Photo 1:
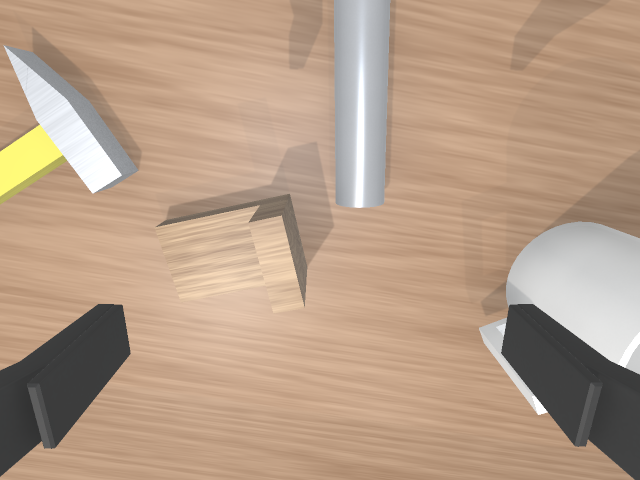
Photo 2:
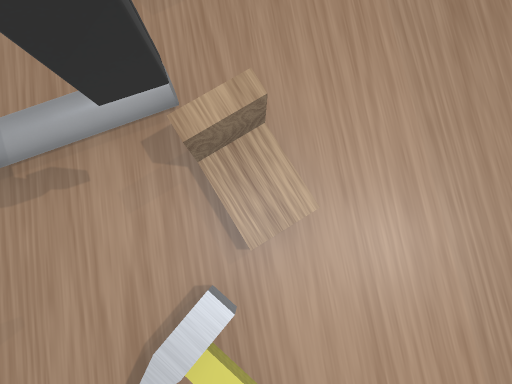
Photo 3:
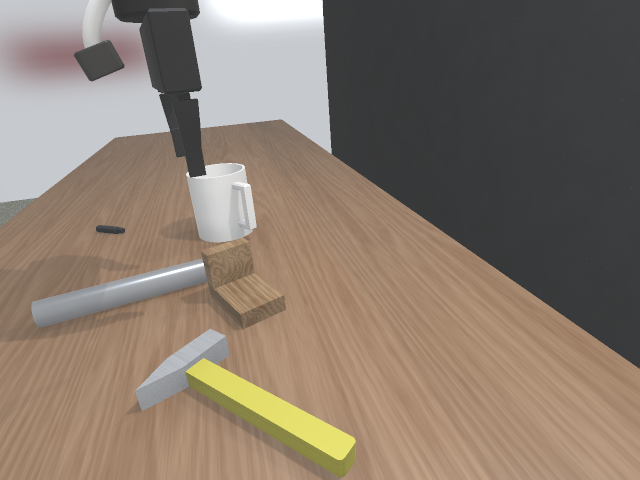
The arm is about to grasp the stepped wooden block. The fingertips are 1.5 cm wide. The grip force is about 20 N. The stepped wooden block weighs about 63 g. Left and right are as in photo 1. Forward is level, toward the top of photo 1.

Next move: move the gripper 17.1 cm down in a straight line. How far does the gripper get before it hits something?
About 13.0 cm
